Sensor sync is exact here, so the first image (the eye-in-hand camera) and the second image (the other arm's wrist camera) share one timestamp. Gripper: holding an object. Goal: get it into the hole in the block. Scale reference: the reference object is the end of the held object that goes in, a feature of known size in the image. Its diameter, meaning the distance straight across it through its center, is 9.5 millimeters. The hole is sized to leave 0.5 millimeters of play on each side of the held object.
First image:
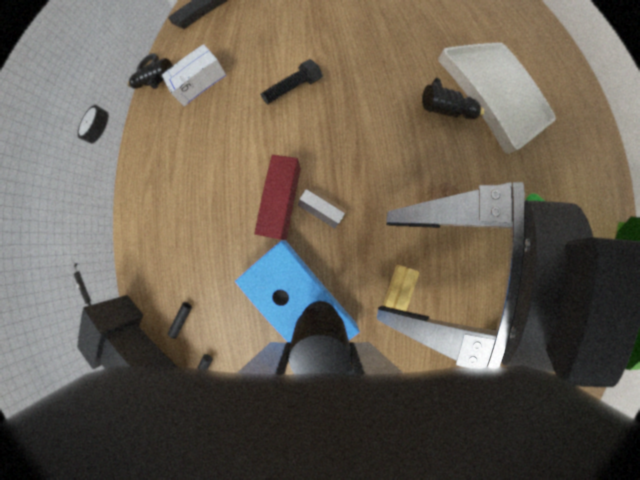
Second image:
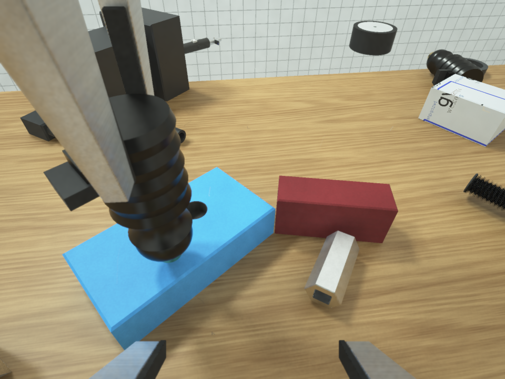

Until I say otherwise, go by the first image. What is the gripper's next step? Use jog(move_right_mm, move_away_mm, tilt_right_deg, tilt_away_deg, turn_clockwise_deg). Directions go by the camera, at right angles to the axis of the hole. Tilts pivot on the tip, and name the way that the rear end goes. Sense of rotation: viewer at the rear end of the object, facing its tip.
jog(-25.5, 0.4, 0, -2, 0)
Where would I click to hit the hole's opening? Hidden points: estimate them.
(280,297)
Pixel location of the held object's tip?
(320,311)
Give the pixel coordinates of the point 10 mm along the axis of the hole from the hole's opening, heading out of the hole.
(277,302)
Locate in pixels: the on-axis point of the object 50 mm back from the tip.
(320,352)
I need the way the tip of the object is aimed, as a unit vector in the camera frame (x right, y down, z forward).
[0.00, -0.03, 1.00]
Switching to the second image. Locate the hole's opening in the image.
(194,209)
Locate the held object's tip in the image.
(170,252)
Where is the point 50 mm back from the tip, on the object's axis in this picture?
(130,139)
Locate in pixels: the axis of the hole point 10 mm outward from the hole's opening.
(192,193)
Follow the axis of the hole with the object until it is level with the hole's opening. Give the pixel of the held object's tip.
(172,258)
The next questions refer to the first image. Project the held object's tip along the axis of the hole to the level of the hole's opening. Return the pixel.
(320,309)
